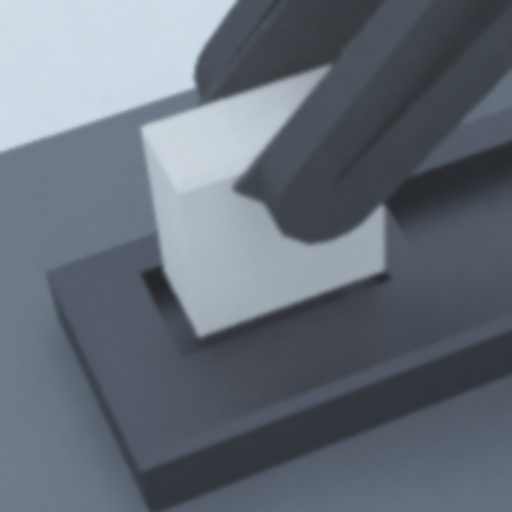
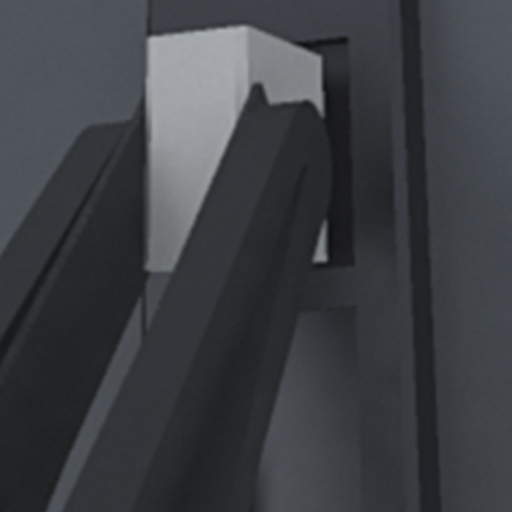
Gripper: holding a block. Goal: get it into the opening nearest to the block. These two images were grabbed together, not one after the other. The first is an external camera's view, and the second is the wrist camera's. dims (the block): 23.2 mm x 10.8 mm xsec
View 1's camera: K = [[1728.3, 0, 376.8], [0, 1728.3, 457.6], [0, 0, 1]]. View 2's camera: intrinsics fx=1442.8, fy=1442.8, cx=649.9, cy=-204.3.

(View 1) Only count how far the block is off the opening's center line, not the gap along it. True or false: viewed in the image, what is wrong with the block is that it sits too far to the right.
True

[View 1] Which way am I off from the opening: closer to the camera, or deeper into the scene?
Closer to the camera.

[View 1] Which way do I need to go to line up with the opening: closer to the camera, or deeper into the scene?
Deeper into the scene.

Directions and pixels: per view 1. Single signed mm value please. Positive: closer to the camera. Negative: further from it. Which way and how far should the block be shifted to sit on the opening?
-0.9
